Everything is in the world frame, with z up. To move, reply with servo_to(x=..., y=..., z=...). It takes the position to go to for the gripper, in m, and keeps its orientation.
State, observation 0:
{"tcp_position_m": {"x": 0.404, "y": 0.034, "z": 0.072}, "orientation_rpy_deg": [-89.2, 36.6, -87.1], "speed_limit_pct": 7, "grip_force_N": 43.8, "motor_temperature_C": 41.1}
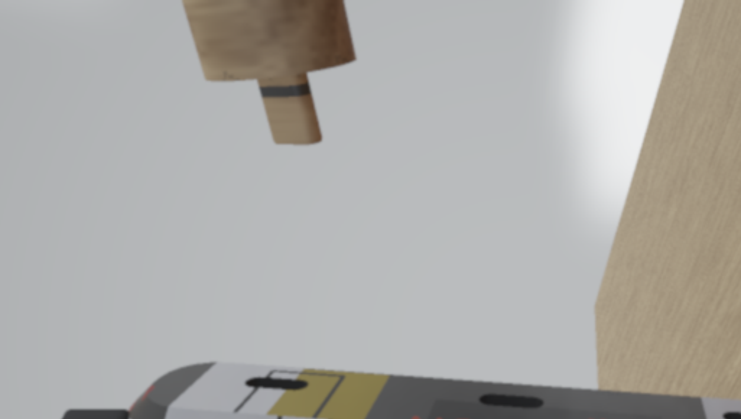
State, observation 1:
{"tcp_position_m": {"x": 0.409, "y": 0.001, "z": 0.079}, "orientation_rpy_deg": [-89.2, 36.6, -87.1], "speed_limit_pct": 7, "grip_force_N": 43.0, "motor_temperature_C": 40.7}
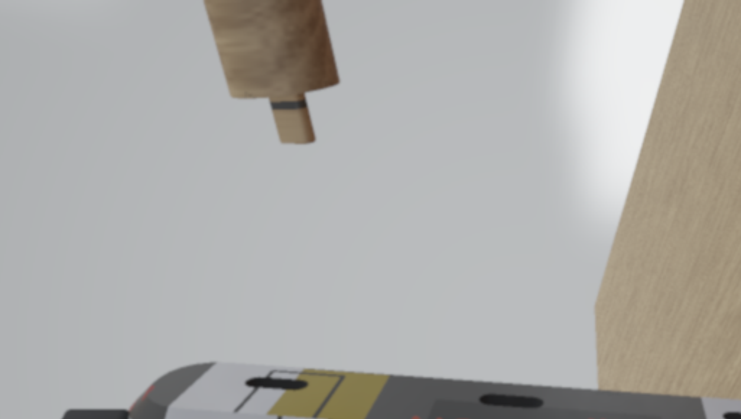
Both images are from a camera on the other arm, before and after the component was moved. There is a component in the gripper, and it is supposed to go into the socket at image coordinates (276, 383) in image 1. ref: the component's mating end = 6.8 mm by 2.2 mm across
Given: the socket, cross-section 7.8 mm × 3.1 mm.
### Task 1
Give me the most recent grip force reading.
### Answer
43.0 N
